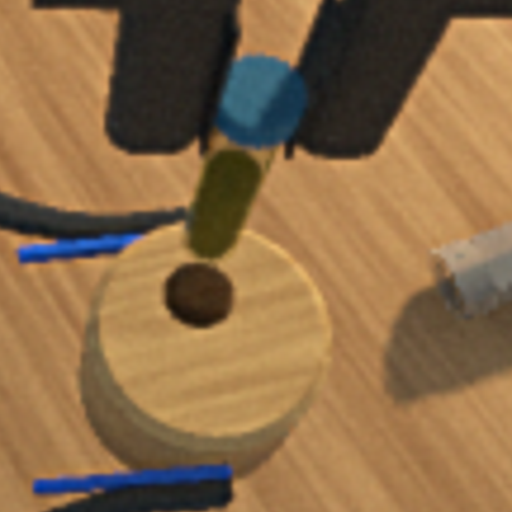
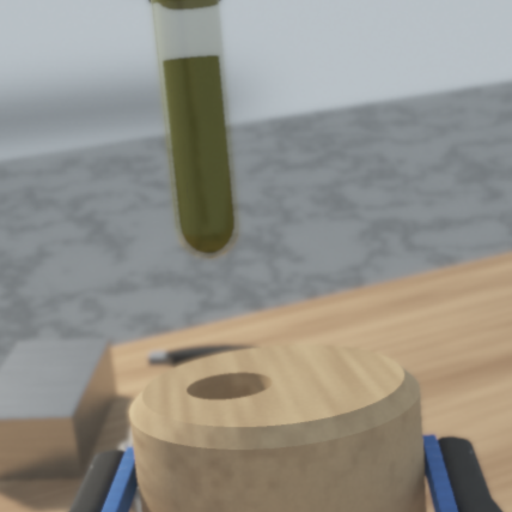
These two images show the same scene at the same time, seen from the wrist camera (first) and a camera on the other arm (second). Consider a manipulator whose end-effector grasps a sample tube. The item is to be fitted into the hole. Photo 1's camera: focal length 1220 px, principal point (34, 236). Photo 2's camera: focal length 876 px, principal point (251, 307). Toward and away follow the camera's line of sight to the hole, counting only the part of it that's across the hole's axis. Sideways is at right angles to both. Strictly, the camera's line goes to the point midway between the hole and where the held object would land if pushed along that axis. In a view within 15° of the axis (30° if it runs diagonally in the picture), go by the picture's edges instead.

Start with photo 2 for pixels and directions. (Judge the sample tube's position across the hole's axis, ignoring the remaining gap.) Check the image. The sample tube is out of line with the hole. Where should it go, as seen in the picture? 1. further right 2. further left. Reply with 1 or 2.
1
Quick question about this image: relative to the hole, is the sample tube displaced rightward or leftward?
It's displaced leftward.
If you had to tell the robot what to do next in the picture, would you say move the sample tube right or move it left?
I'd say move it right.
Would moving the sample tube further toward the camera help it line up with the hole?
No
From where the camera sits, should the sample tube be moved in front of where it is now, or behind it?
behind
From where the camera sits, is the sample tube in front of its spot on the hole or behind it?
in front
